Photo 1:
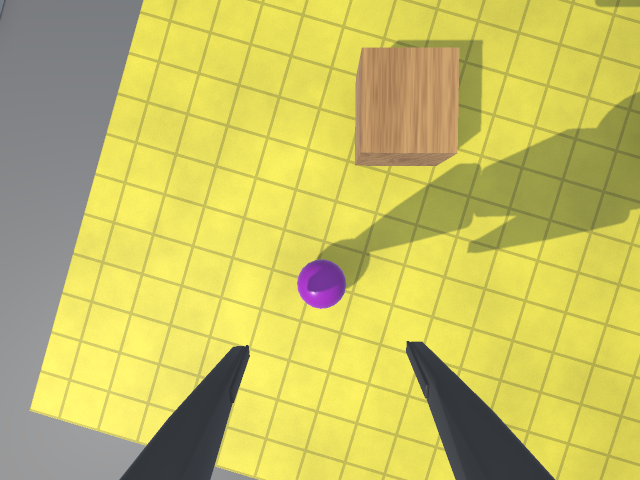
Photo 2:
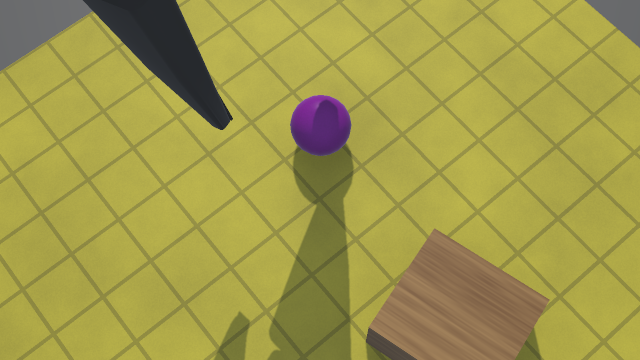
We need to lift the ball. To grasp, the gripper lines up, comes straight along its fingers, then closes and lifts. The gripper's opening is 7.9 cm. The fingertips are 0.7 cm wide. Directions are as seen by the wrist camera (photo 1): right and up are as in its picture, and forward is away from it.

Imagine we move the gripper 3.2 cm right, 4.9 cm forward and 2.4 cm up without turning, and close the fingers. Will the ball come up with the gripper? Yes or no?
No
